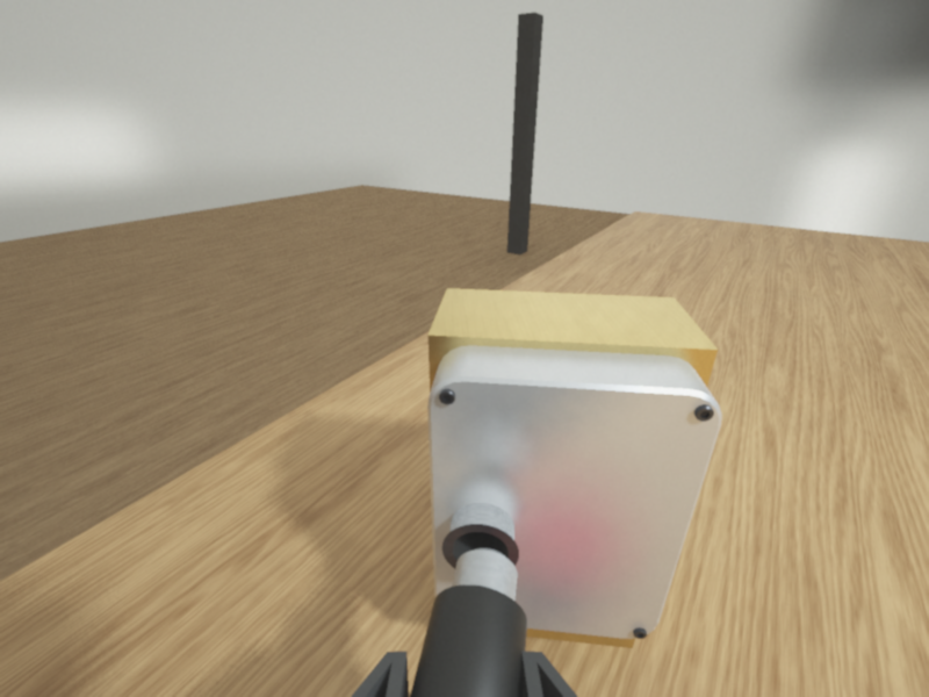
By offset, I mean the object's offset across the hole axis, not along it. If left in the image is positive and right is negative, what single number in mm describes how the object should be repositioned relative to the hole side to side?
+2.3 mm

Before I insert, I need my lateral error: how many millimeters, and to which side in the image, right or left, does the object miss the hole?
2.3 mm, right

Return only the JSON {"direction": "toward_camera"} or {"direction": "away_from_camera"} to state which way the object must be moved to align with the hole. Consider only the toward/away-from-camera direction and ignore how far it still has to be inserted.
{"direction": "away_from_camera"}

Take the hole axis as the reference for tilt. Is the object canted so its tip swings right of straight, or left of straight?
Right

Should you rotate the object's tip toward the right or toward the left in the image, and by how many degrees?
Toward the left, 5°

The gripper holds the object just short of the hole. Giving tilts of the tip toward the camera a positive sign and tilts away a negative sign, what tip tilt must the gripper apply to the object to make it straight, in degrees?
-2°

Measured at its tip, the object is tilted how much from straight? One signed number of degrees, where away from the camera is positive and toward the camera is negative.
-2°

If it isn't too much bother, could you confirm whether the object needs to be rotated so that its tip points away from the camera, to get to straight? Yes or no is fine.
Yes
